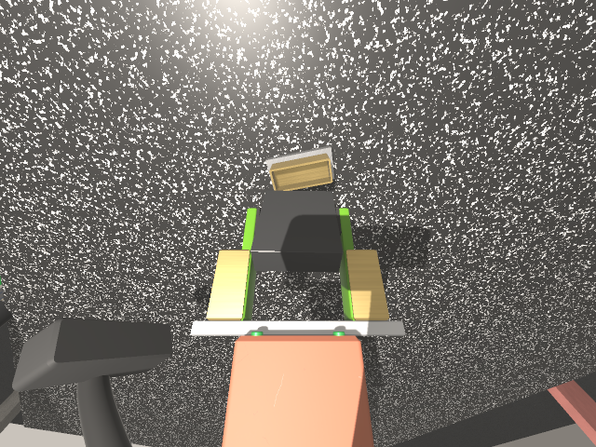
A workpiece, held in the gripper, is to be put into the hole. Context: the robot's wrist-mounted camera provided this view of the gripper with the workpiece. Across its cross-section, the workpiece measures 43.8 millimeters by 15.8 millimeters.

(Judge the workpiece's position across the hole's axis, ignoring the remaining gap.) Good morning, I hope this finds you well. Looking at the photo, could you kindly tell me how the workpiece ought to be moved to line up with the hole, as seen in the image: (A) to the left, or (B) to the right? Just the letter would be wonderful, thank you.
B

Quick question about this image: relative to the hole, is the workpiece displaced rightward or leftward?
It's displaced leftward.

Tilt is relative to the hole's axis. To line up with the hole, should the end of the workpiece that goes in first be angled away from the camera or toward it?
away

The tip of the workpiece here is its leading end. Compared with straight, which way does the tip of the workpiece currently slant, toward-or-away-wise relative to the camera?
Toward the camera

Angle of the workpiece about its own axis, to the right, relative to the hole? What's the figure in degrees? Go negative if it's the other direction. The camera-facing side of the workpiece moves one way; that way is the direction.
11

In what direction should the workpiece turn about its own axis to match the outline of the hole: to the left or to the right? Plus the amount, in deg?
11 degrees left

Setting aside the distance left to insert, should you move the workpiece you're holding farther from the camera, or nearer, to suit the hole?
Nearer

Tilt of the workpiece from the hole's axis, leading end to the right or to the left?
Right

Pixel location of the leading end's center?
x=298, y=200

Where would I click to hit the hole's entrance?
x=301, y=176

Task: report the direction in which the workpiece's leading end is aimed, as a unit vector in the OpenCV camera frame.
[0.02, -0.66, 0.75]

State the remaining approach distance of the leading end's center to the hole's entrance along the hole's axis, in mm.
27.9 mm

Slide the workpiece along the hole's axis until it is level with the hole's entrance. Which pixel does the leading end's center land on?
x=298, y=185

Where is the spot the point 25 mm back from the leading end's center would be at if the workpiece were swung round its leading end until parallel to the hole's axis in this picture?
x=299, y=218
